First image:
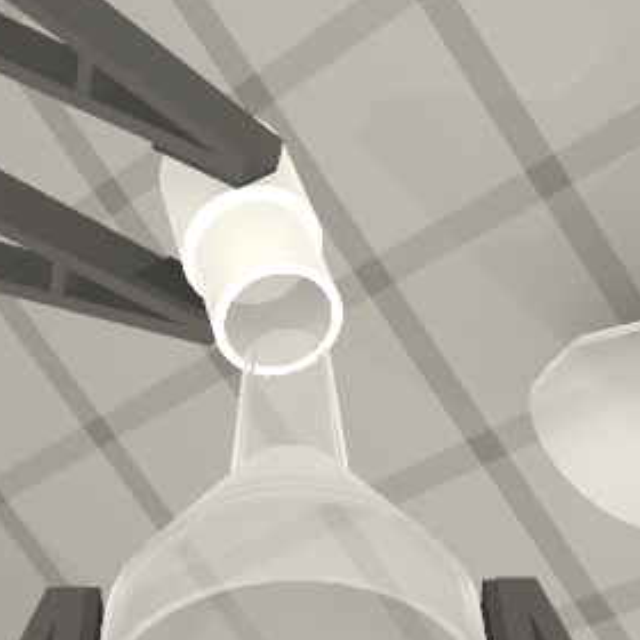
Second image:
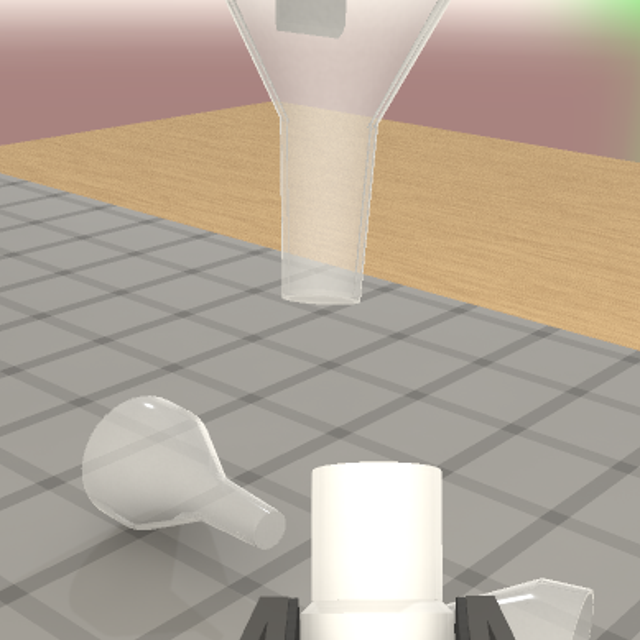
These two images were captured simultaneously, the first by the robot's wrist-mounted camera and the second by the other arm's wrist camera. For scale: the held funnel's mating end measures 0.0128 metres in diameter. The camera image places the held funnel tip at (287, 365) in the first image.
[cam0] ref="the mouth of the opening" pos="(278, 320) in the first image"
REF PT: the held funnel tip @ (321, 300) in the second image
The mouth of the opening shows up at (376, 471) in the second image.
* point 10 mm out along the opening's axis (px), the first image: (293, 362)
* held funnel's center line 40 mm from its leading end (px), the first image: (292, 606)
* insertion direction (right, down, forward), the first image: [-0.20, -0.60, 0.78]
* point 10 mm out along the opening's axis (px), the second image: (376, 398)
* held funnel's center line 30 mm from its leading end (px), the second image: (331, 67)
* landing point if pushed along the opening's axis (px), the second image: (320, 466)
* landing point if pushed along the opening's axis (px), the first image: (253, 270)
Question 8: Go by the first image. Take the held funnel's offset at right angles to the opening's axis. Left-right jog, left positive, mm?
-0.9 mm
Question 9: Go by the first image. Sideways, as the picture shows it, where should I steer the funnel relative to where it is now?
Further right
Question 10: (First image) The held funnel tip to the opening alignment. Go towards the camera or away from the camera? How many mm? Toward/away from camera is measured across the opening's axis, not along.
away, 8.7 mm
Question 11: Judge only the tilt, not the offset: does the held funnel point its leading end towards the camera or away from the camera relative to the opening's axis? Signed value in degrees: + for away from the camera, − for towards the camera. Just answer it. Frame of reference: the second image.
10
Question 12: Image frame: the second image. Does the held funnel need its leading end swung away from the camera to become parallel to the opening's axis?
no
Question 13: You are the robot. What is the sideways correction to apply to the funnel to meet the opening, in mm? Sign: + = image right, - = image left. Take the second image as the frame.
+7.3 mm
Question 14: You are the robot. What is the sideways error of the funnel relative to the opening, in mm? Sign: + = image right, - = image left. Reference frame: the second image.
-7.3 mm
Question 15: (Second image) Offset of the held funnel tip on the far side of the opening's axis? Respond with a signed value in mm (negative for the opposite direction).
-4.7
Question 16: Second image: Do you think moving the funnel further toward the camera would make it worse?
Yes
